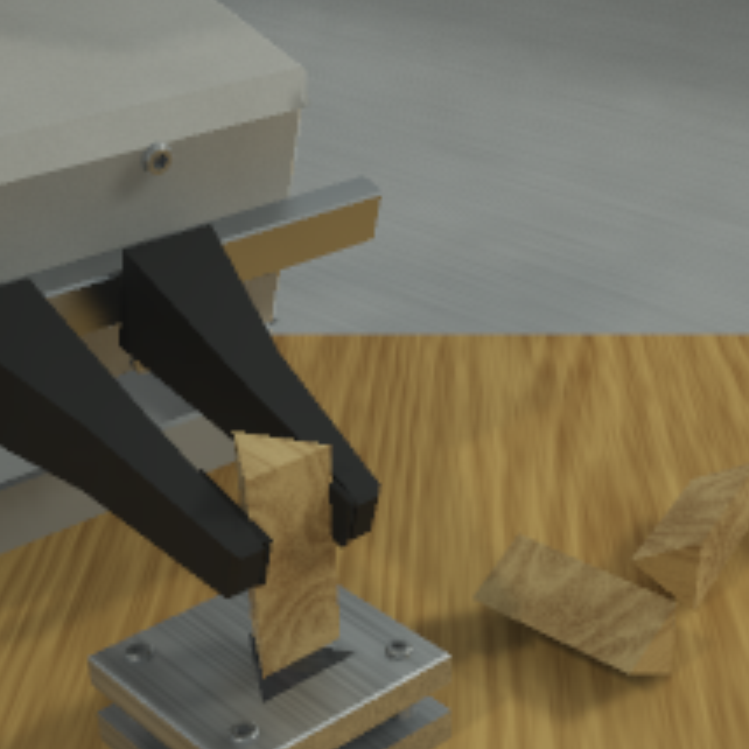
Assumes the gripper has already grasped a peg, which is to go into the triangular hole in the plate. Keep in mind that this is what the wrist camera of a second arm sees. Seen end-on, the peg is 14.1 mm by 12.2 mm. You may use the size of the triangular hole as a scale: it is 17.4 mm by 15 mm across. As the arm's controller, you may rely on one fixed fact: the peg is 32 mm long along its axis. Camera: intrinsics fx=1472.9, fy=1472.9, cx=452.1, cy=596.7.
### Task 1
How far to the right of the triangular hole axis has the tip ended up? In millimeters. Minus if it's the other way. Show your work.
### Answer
Tip at (285, 645), triangular hole at (289, 662)
Gap along the axis ≈ 2.6 mm
Pushed straight in, it lands at (286, 659)
Its miss has a component of 2.9 px to the left
Scale that way ≈ 6.88 px/mm
Offset = 2.9 / 6.88 = 0.4 mm
Answer: -0.4
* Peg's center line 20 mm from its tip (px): (275, 527)
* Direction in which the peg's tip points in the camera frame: [0.00, 0.83, 0.56]
